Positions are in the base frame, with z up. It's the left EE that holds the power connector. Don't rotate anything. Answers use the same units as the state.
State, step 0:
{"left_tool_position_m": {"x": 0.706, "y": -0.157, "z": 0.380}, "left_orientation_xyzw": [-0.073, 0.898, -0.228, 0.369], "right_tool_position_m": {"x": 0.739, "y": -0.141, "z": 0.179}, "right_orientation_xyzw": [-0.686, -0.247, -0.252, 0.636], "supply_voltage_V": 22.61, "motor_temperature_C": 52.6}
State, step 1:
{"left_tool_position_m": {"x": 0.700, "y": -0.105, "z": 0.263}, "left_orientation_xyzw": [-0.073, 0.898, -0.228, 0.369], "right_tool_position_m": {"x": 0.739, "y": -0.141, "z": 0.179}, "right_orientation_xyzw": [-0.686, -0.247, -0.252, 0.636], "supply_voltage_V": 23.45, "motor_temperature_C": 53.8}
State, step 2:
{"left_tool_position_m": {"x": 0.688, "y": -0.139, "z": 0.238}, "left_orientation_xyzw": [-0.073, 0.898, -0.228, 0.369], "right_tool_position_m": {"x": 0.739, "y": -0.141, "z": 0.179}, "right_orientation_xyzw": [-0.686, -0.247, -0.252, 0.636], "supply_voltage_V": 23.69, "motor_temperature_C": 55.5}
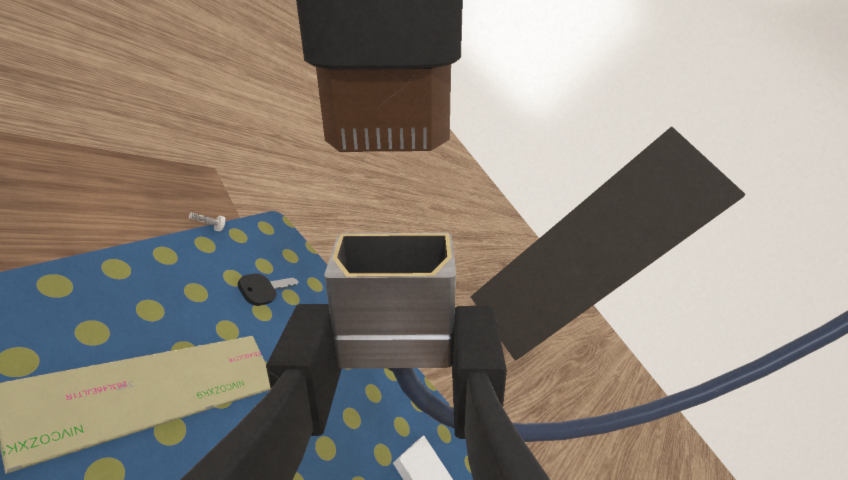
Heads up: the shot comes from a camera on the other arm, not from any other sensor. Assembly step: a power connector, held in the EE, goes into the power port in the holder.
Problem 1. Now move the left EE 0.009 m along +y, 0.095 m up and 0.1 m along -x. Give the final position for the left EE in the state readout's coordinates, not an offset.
{"x": 0.588, "y": -0.130, "z": 0.333}
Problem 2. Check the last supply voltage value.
23.69 V
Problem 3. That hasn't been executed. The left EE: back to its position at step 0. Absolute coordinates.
{"x": 0.706, "y": -0.157, "z": 0.380}
